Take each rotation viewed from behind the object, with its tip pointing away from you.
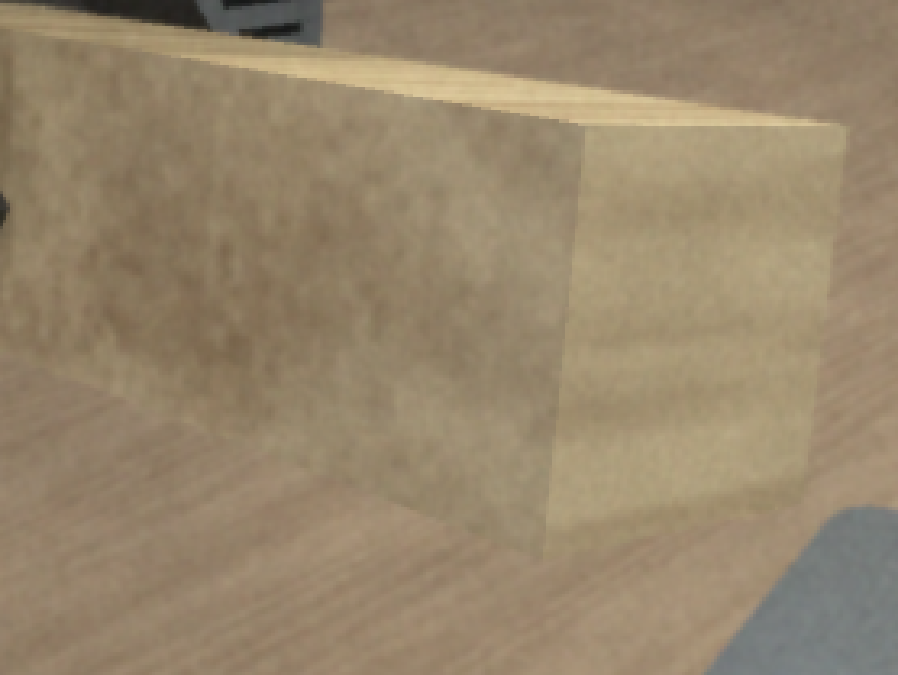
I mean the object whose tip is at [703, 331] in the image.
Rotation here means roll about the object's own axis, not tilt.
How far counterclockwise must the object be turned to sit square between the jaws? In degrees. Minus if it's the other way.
-8.6
